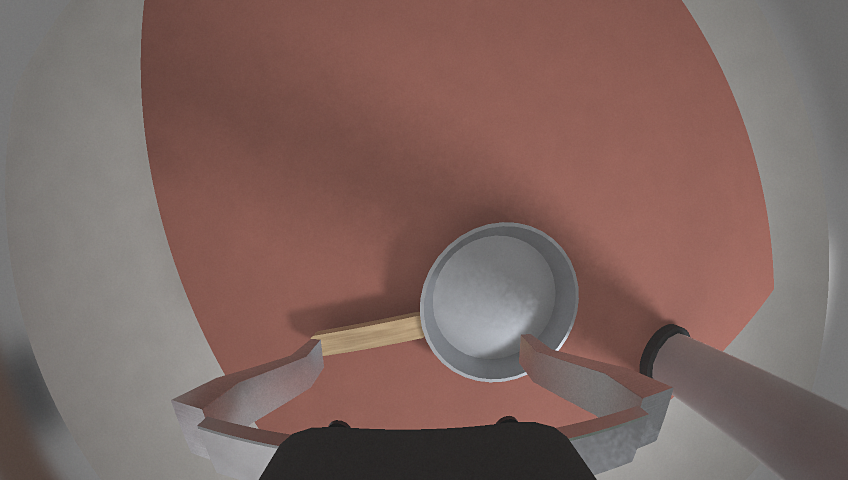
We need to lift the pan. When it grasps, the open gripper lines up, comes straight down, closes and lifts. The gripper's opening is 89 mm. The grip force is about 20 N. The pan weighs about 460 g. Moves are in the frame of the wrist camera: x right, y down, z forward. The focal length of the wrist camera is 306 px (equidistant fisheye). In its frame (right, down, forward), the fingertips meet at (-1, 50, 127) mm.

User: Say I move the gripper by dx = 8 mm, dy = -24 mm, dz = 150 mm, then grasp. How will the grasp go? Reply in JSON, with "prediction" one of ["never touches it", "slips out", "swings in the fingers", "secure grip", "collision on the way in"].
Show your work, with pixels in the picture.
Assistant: Open fingertips: (382, 270) and (480, 267)
Their height above the table: 20 mm
Way in: clear.
The fingers overlap it by 12 mm from their tips.
Width at the pads: 15 mm
Once gripped, the pads press on it about 20° from head-on.
Weight: about 460 g
Center of mass: (490, 303), 67 mm horizontally from the middle of where it's gripped
That's more twist than the pads can resist.
Answer: {"prediction": "swings in the fingers"}
